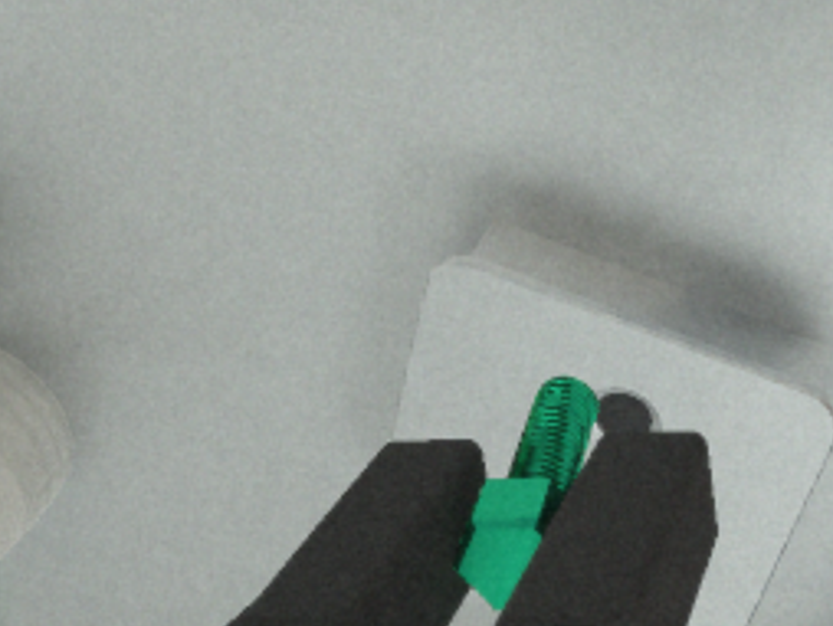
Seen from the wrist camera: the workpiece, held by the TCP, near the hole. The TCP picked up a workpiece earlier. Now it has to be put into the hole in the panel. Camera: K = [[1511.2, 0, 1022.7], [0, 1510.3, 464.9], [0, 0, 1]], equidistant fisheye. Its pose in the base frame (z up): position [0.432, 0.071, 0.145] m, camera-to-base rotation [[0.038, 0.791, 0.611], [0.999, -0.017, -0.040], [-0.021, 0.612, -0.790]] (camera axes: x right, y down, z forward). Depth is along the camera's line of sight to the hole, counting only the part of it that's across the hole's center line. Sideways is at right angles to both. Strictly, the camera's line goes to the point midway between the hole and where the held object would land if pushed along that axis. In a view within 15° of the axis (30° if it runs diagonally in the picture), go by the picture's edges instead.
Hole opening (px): (620,422)
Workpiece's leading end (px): (567,401)
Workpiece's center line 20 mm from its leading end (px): (523,538)
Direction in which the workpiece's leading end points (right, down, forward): [-0.06, -0.58, 0.81]
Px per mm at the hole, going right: 8.8
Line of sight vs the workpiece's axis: 35.4°
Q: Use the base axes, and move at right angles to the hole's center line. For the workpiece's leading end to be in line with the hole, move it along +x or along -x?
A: +x
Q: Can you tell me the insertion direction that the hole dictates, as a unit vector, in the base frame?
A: [0.00, 0.00, -1.00]
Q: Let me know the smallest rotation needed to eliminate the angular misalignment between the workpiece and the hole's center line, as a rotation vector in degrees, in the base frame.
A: [5, 2, 0]
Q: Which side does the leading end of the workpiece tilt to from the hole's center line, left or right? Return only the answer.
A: Left
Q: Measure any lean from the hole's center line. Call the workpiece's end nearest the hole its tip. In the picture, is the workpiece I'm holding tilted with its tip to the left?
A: Yes
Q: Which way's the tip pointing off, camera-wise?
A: Away from the camera.
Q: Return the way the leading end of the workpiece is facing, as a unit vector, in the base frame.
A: [0.03, -0.09, -1.00]
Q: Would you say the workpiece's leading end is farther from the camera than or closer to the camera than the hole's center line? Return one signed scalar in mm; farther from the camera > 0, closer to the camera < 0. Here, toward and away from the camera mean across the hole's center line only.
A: -20
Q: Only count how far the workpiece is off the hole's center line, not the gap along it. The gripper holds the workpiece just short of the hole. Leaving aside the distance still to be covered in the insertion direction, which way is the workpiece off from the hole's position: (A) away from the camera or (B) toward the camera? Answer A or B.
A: B
